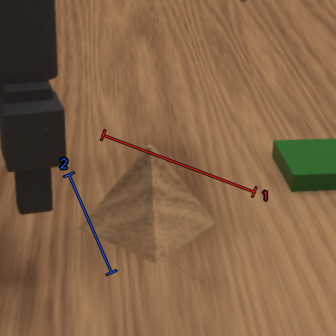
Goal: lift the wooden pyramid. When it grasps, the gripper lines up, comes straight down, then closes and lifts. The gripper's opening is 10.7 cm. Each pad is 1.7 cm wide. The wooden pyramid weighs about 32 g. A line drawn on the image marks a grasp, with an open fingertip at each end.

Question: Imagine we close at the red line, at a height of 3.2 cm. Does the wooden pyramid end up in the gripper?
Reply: No.
